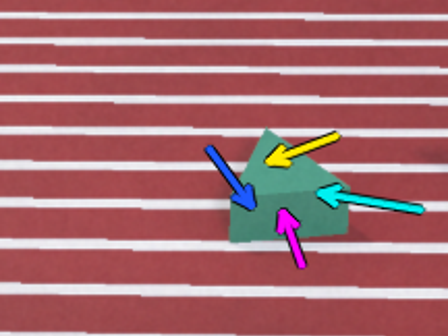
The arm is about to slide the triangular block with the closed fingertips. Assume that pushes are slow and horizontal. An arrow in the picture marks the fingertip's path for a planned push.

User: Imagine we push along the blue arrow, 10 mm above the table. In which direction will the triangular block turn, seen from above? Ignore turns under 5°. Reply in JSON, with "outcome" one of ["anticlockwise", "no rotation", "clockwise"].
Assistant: {"outcome": "anticlockwise"}
